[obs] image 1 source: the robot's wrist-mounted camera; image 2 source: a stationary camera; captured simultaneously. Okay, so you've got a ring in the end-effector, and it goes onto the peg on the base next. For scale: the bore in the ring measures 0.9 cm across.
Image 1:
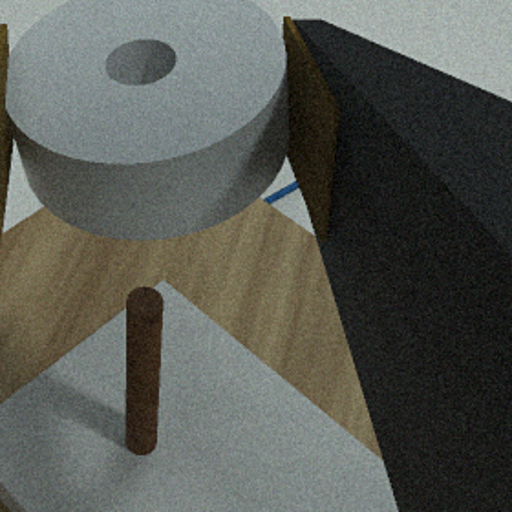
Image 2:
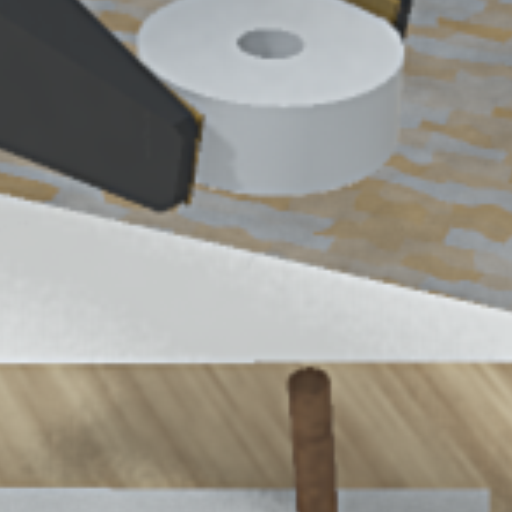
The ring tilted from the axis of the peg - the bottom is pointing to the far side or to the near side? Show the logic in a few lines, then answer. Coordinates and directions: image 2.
If it were straight, the ring would be seen about 56° from end-on
It's seen about 61° from end-on
Its upper end leans 61 - 56 = 5° to the far side, so its bottom points to the near side
=> Near side

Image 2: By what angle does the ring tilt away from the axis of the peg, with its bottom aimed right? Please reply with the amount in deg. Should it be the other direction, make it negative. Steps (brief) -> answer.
Bottom at [266, 131]
10 mm back along its center line: [269, 66]
If it were straight, that would be at [262, 70]
The difference has a component of 8.0 px right
At about 7.53 px/mm, that's 8.0 / 7.53 = 1.1 mm
Its upper end leans asin(1.1 / 10) = 6° that way, so its bottom points left
=> -6

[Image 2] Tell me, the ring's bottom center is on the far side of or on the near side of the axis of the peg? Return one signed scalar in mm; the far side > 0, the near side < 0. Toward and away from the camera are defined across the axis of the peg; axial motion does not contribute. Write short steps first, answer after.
Image 2: bottom at [266, 131], peg at [308, 380]
Image 1: bottom at [153, 138], peg at [144, 301]
Let g be the gap along the axis, d the offset away from image 2's camera, and s the offset to the right in image 2
s ≈ -3.4 mm
In image 2 it looks 33.9 mm out along the axis: 0.77 g + 0.64 d = 33.9
In image 1 it looks 21.2 mm out along the axis: 0.6 g - 0.63 d + 0.49 s = 21.2
Solving: g = 41.4 mm, d = 3.1 mm
=> 3.1

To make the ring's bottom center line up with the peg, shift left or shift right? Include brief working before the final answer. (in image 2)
Bottom at [266, 131], peg at [308, 380]
Gap along the axis ≈ 41.3 mm
Pushed straight on, it lands at [283, 367]
Its miss has a component of 23.9 px left
Scale that way ≈ 7.0 px/mm
Offset = 23.9 / 7.0 = 3.4 mm
=> Right

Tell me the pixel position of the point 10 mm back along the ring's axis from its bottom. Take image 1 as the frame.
[143, 82]

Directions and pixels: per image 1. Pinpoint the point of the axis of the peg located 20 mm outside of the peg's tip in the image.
[147, 219]

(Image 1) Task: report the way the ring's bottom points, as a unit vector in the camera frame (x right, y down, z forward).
[0.18, 0.75, 0.64]

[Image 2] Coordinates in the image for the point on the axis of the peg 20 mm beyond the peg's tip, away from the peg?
[301, 270]

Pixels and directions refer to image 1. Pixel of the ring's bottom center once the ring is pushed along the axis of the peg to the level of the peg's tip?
[147, 326]

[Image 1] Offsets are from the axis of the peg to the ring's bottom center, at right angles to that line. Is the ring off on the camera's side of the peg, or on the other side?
the camera's side

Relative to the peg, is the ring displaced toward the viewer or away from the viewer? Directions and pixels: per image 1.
Toward the viewer
